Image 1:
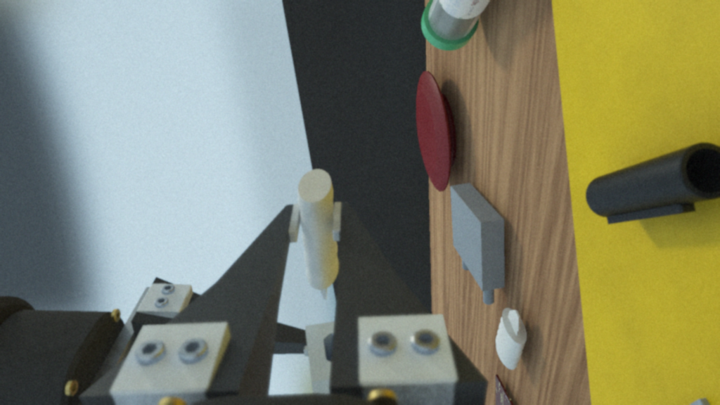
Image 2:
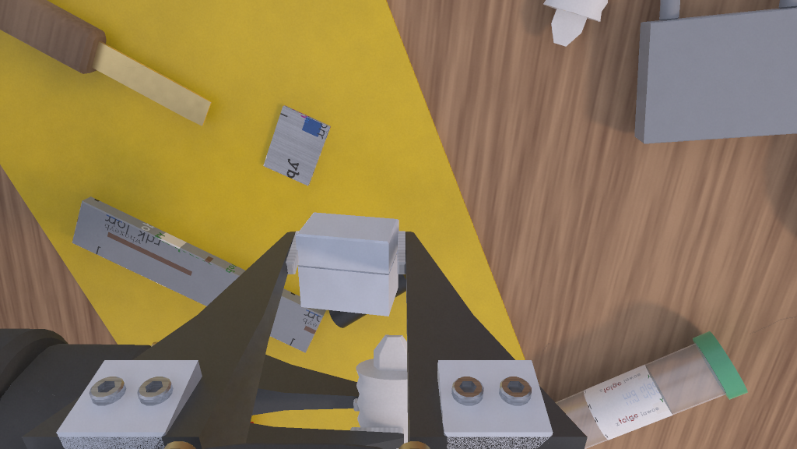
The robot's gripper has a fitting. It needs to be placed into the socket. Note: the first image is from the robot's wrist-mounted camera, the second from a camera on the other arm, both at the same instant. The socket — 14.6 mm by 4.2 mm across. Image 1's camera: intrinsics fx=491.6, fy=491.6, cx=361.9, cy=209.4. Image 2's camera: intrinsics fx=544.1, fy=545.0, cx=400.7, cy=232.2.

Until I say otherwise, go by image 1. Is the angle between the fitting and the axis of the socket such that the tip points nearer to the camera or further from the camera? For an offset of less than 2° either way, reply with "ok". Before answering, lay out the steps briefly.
Tip at (325, 295)
30 mm back along its center line: (318, 225)
If it were straight, that would be at (318, 225)
The difference has a component of 0.0 px nearer to the camera
At about 1.61 px/mm, that's 0.0 / 1.61 = 0.0 mm
Its back end leans asin(0.0 / 30) = 0° that way
Final answer: ok
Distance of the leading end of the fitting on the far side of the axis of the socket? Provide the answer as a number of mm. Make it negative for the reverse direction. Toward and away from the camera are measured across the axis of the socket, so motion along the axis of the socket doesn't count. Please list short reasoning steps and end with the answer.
Image 1: tip at (325, 295), socket at (330, 348)
Image 2: tip at (393, 336), socket at (351, 297)
Let g be the gap along the axis, d the offset away from image 1's camera, and s the offset to the right in image 1
s ≈ -0.1 mm
In image 1 it looks 18.8 mm out along the axis: 0.69 g + 0.72 d = 18.8
In image 2 it looks 12.9 mm across the axis (right is positive): 0.98 d + 0.21 s = 12.9
Solving: g = 13.5 mm, d = 13.2 mm
Final answer: +13.2
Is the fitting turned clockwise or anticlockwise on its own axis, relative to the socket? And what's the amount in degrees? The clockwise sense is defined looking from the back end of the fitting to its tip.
clockwise, 9°
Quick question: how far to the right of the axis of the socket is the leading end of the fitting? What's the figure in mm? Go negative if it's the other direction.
-0.1
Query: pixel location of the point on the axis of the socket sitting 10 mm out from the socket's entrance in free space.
(328, 327)
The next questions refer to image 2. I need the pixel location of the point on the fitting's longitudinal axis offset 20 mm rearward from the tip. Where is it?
(393, 385)
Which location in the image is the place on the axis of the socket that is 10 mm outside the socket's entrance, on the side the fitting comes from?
(352, 324)
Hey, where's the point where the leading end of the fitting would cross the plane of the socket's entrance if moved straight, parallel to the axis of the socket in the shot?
(393, 300)
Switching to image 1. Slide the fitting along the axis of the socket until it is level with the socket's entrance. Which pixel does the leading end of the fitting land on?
(327, 322)
